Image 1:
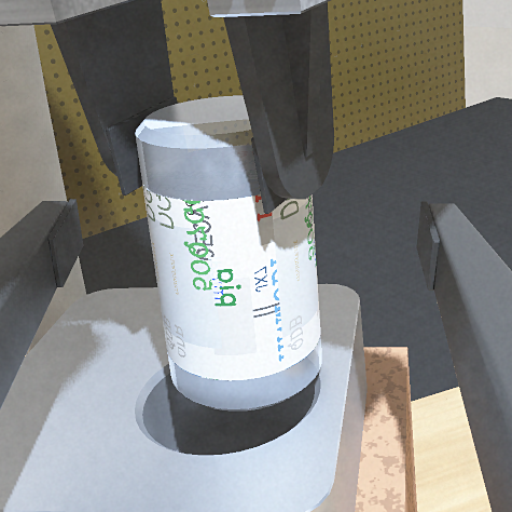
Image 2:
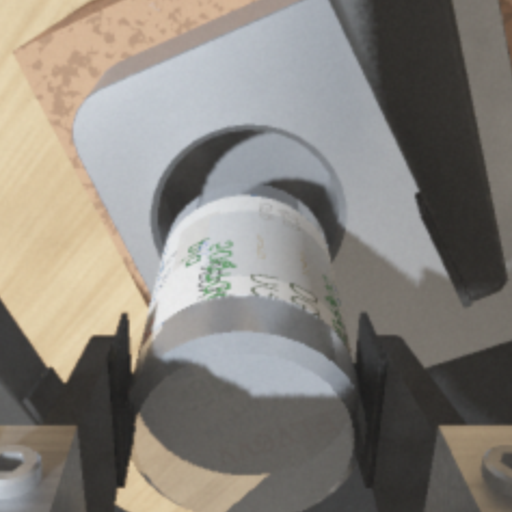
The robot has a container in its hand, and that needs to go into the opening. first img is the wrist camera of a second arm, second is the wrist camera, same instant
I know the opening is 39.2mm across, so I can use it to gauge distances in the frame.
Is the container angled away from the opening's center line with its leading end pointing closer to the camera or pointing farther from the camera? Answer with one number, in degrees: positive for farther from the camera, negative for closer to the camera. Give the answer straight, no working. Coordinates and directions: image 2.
0
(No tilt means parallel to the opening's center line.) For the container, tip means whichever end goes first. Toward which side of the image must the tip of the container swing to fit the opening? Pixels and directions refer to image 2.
Left
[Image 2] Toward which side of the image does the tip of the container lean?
Right
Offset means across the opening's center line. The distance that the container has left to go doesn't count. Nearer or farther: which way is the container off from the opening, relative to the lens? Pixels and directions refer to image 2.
Farther
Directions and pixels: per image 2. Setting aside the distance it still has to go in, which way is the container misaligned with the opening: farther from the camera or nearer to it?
Farther
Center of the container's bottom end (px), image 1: (247, 368)
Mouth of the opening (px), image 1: (228, 391)
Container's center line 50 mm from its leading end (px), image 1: (226, 166)
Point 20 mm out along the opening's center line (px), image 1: (215, 313)
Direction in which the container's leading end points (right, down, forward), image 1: [0.06, 0.94, 0.35]
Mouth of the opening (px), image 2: (248, 222)
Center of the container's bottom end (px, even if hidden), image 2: (245, 257)
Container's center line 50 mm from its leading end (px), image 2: (243, 395)
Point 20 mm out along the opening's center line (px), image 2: (252, 263)
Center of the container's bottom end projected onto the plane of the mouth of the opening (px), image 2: (245, 254)
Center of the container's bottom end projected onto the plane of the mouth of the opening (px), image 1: (248, 374)
